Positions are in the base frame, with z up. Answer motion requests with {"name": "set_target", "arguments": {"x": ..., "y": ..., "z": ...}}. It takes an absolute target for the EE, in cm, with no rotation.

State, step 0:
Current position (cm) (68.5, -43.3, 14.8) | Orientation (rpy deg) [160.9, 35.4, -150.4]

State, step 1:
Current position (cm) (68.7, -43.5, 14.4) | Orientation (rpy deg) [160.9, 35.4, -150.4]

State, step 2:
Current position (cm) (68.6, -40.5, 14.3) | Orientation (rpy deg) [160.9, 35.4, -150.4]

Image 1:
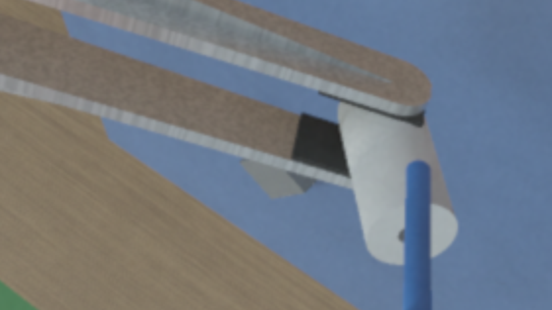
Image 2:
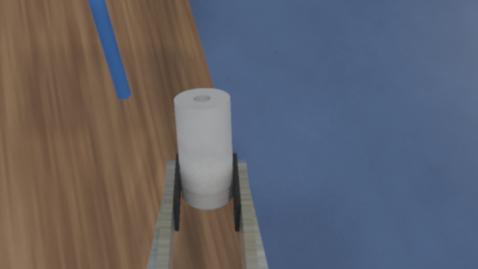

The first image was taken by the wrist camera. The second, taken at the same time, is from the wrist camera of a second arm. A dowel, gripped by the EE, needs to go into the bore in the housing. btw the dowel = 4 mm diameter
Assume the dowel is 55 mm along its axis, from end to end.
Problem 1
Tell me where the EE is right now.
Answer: (68.6, -40.5, 14.3)

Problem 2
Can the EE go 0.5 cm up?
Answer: {"name": "set_target", "arguments": {"x": 68.6, "y": -40.5, "z": 14.8}}
